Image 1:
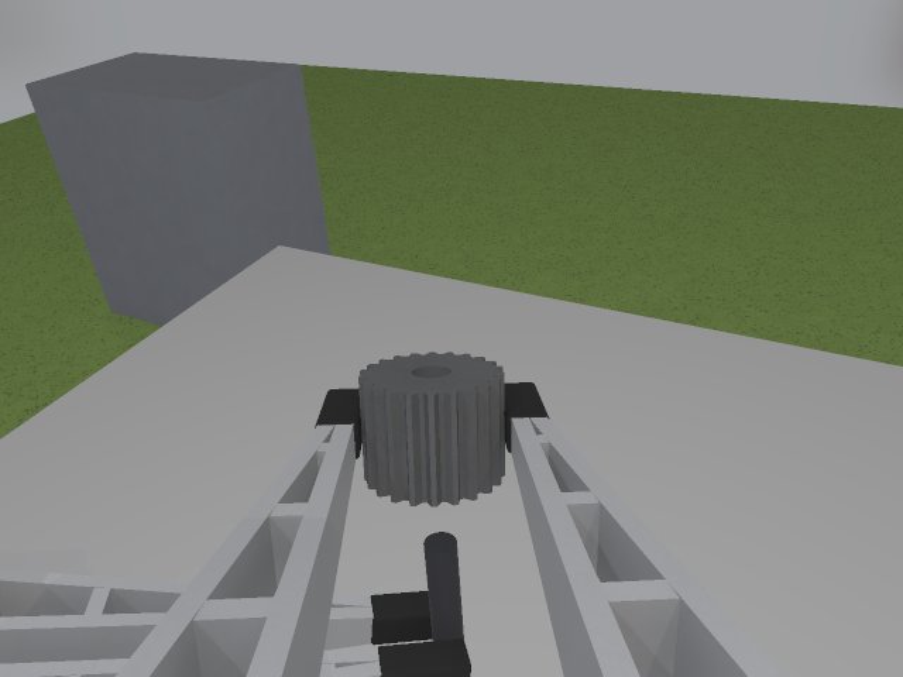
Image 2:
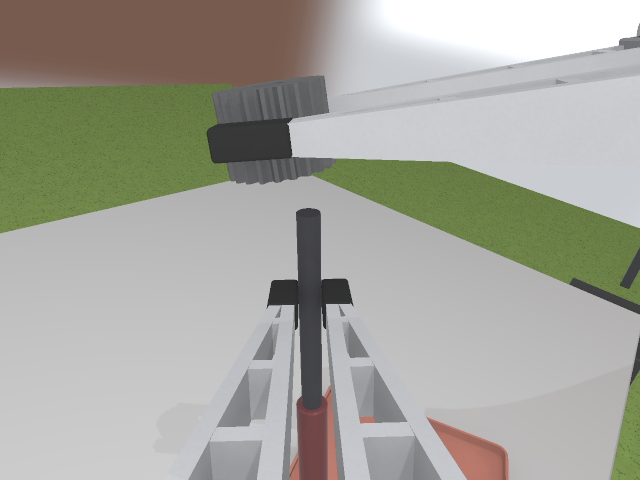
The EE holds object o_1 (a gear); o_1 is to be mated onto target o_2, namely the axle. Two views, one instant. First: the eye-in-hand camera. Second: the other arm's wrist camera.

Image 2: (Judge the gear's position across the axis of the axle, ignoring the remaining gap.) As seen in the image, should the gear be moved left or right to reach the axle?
Right
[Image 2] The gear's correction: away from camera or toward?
Toward the camera.
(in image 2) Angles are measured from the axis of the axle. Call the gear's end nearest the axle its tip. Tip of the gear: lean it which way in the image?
Left
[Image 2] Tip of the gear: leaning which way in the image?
Right
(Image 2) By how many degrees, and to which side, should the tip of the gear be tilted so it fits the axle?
8° to the left
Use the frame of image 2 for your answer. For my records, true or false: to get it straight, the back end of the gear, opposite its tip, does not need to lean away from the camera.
True
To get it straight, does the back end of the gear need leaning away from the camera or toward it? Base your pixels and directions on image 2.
Toward the camera
